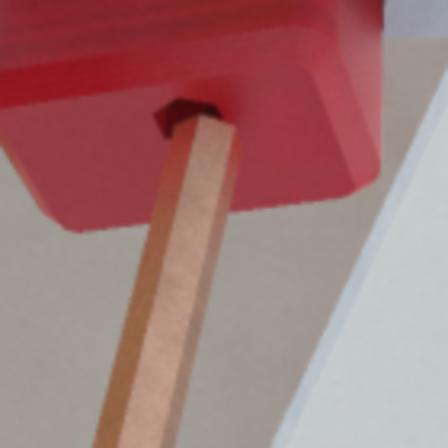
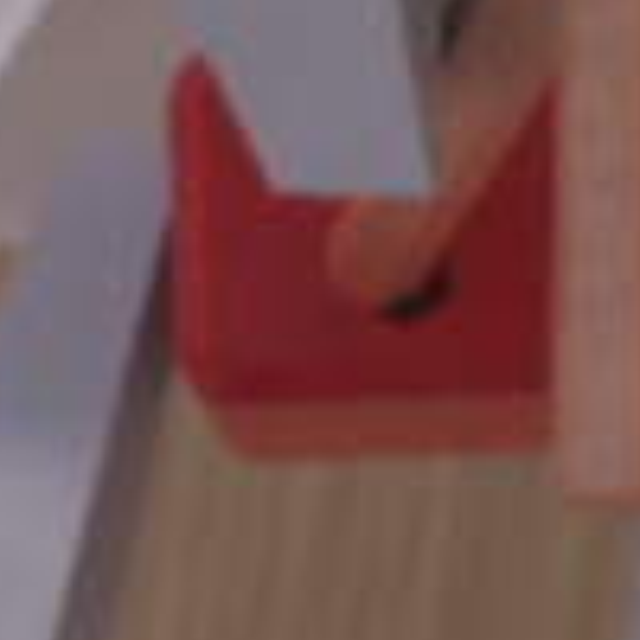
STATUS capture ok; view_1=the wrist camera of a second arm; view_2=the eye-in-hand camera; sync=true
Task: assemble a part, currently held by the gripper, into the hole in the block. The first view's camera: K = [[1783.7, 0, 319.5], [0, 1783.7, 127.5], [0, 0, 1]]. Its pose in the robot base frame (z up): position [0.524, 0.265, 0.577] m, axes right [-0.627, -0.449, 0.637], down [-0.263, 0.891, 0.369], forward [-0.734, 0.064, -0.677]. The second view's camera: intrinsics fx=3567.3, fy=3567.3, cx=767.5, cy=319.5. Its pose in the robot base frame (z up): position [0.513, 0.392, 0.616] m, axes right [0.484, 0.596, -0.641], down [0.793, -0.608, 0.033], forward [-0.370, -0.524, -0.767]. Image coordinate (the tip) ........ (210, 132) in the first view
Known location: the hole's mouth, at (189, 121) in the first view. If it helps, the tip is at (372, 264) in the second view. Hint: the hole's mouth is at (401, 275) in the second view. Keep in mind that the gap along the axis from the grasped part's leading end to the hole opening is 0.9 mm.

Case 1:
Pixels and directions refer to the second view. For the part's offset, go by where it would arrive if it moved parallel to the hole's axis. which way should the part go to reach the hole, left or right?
right

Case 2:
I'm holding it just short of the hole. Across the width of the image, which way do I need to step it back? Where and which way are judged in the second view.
To the right.

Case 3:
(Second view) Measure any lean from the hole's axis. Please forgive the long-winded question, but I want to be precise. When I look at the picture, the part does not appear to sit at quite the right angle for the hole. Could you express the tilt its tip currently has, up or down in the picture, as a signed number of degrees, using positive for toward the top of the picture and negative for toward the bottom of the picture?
-4°

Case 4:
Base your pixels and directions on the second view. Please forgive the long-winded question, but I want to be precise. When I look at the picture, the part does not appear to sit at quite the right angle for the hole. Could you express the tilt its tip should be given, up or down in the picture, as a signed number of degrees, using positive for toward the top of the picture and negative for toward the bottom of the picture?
+4°

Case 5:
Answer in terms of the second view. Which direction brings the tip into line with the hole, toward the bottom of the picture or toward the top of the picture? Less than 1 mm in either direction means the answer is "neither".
neither

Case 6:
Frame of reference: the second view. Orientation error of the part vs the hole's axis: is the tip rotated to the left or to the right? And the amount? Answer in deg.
Left, 9°

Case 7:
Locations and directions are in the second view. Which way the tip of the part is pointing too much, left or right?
It points too much to the left.
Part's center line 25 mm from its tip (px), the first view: (138, 426)
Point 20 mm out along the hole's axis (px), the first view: (167, 338)
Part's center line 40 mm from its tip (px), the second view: (488, 59)
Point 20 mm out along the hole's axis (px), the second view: (395, 212)
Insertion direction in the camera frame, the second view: [-0.08, 0.14, 0.99]
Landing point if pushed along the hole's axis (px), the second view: (372, 266)
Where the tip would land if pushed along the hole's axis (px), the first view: (211, 123)

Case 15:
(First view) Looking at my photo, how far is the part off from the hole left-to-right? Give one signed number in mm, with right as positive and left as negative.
+1.7 mm

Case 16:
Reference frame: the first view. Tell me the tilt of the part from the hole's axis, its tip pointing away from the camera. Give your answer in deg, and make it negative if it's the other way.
-7

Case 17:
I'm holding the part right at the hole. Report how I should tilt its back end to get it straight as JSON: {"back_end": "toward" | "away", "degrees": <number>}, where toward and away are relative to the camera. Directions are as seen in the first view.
{"back_end": "toward", "degrees": 7}
